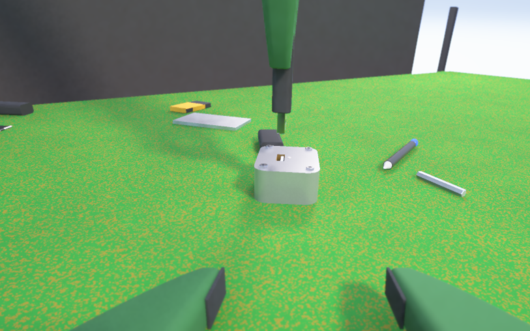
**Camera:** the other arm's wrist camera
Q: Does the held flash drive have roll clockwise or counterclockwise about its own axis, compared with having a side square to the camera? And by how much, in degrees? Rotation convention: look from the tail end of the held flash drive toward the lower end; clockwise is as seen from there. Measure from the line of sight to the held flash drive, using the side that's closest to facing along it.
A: clockwise, 2.6 degrees
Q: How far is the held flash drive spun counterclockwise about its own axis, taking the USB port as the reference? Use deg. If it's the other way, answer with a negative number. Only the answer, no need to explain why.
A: 0.0
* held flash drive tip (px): (281, 131)
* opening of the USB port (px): (280, 157)
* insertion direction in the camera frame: [-0.06, 0.91, 0.41]
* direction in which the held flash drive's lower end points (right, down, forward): [-0.06, 0.91, 0.41]
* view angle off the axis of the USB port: 71.3 degrees
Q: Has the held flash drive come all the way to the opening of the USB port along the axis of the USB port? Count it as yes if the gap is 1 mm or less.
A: no
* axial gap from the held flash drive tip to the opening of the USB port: 16 mm
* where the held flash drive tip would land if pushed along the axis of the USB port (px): (280, 157)
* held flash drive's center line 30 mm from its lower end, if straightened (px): (282, 76)
